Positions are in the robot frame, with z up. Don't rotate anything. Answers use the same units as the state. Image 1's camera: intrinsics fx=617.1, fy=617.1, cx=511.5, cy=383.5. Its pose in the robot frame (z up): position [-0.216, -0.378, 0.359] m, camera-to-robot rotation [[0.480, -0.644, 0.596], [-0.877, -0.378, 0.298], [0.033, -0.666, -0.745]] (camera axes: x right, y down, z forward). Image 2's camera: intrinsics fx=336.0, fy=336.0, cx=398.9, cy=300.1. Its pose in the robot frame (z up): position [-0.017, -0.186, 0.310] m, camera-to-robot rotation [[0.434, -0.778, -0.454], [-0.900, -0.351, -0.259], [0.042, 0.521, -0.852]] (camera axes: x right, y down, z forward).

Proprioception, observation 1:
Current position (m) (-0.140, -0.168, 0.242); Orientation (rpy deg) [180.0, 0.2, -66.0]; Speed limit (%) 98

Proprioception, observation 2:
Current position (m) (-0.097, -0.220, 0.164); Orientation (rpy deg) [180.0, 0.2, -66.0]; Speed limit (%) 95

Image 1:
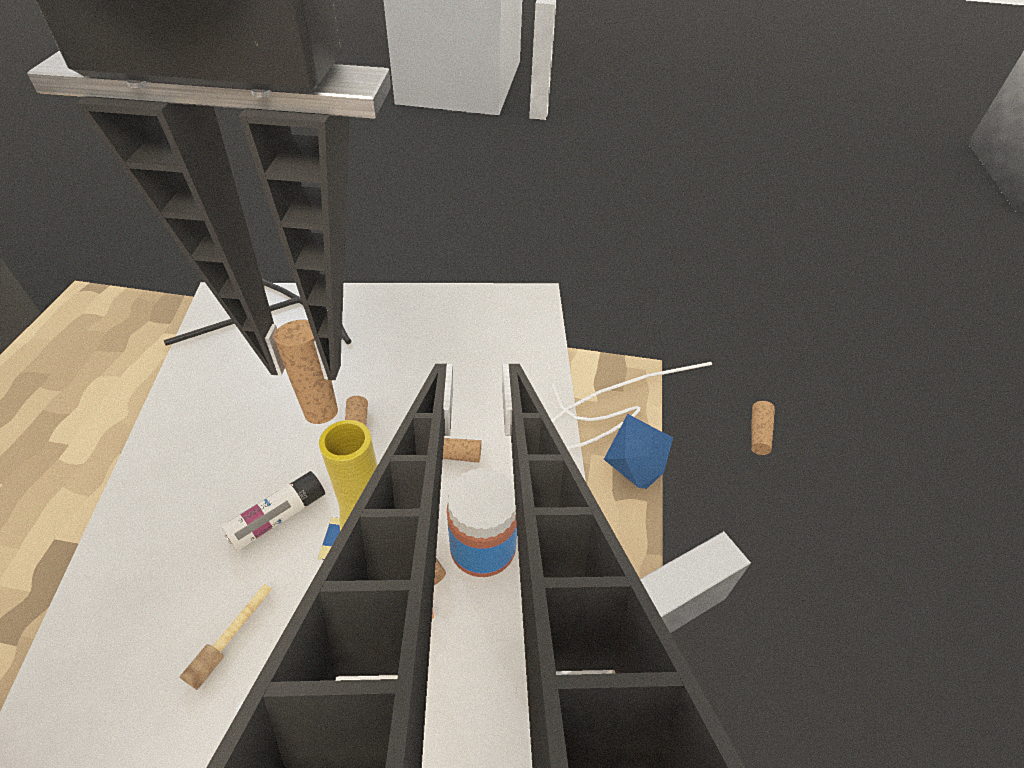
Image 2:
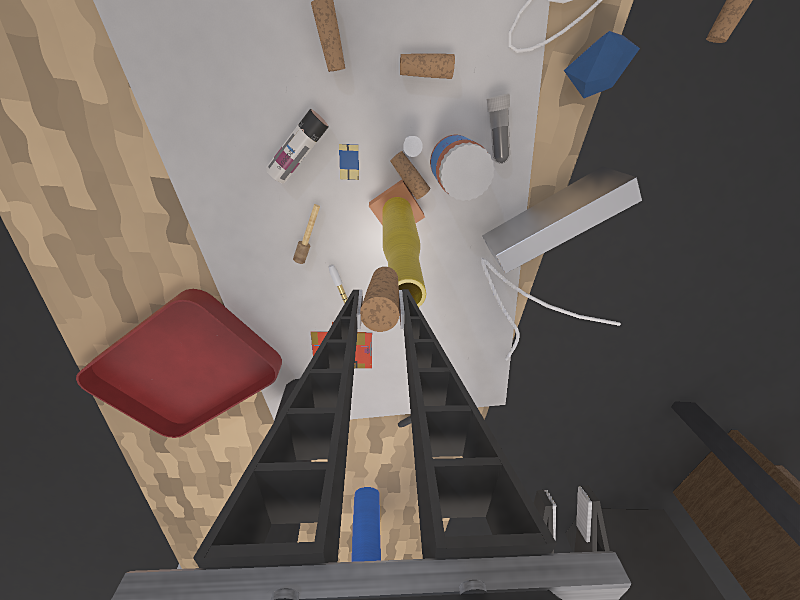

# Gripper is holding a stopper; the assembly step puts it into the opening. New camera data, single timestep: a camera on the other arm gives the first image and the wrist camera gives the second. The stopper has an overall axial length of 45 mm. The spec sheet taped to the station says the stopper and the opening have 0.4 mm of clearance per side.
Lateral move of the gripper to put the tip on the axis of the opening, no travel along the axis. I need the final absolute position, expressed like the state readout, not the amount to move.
(-0.103, -0.237, 0.164)

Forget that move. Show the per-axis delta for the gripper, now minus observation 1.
(0.043, -0.052, -0.078)
